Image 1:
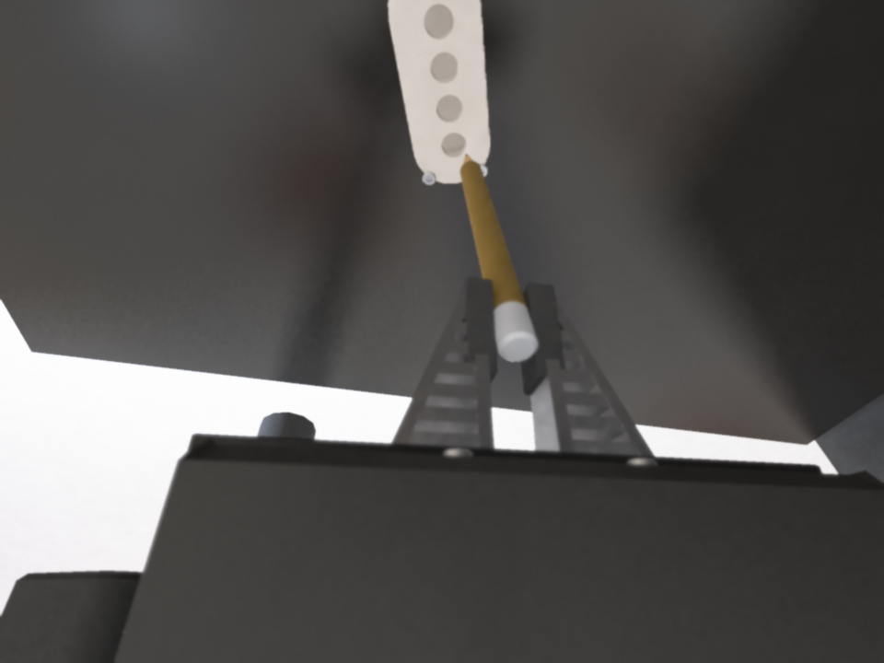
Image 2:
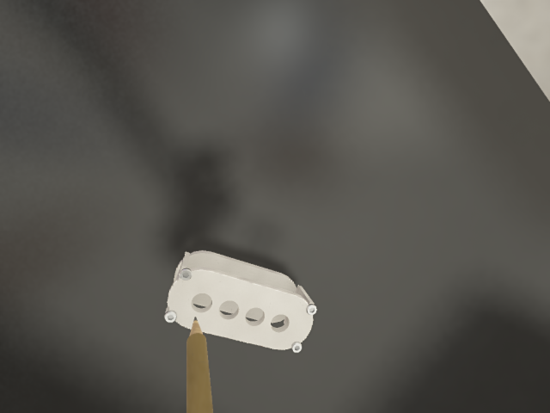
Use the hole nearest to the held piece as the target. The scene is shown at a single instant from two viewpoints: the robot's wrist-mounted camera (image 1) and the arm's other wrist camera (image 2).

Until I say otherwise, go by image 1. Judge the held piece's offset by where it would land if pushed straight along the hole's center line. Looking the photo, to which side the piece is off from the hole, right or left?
Right
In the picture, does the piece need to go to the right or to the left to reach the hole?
It needs to go to the left.
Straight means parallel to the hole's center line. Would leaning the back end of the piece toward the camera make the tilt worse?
Yes
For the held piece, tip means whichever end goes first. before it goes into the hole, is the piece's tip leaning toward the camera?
no
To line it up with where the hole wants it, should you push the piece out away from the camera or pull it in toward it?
Pull in
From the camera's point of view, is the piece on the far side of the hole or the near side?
The far side
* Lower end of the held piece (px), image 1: (466, 154)
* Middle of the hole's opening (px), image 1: (453, 145)
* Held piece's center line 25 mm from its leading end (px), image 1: (471, 173)
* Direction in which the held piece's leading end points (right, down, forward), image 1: [-0.05, -0.64, 0.77]
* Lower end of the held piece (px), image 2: (195, 317)
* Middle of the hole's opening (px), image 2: (201, 303)
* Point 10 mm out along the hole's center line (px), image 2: (201, 311)
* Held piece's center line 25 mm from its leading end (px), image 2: (196, 345)
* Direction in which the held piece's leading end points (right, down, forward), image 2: [-0.27, -0.21, 0.94]
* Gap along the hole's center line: 8 mm
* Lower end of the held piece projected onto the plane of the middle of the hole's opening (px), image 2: (195, 310)
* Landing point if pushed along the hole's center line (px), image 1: (465, 147)
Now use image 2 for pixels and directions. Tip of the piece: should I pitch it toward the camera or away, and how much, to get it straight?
Away, 3°
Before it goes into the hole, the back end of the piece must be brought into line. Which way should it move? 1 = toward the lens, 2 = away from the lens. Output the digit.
1
